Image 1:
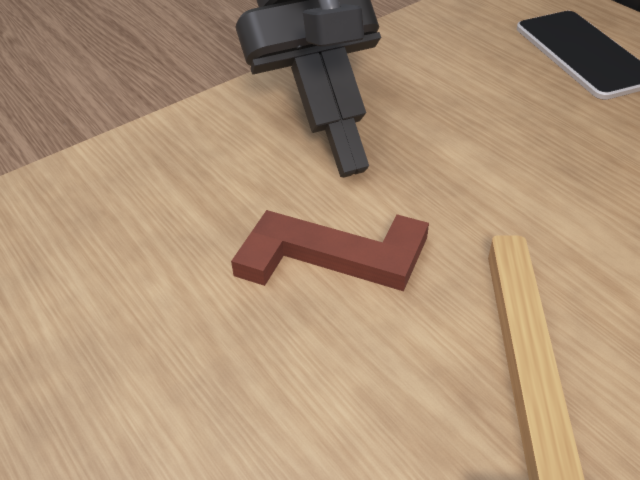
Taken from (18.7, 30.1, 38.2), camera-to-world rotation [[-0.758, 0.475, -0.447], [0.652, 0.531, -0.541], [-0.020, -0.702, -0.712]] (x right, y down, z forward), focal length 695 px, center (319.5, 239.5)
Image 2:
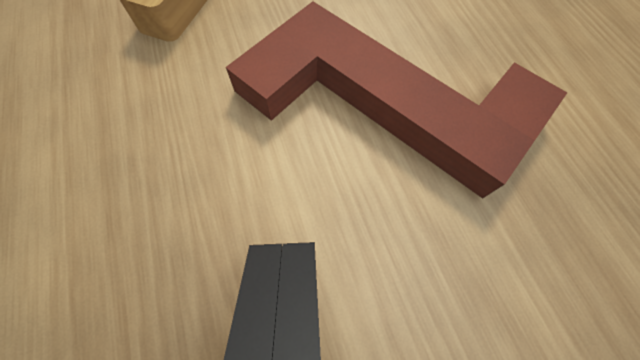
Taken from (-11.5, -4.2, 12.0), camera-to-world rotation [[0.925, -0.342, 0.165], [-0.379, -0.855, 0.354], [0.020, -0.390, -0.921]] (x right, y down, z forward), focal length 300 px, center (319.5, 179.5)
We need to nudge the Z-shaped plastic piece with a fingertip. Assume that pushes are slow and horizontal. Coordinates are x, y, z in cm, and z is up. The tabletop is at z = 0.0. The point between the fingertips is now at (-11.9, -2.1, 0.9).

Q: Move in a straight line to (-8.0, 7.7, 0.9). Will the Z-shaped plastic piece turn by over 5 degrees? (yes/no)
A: yes
